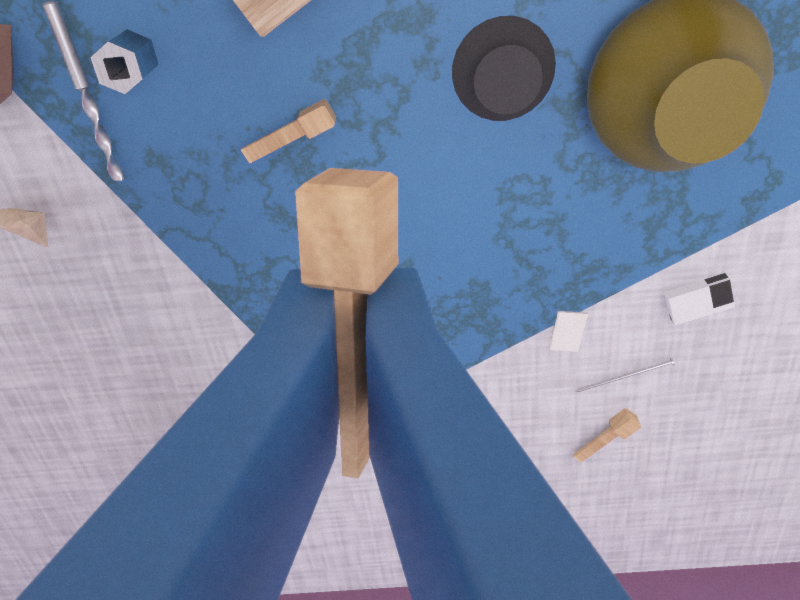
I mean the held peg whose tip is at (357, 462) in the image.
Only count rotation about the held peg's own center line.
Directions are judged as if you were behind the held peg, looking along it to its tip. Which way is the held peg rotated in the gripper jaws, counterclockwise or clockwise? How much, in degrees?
18° clockwise

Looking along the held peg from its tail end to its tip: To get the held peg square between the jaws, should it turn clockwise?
No

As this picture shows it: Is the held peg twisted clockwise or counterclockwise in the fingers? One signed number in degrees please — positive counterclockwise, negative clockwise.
-18
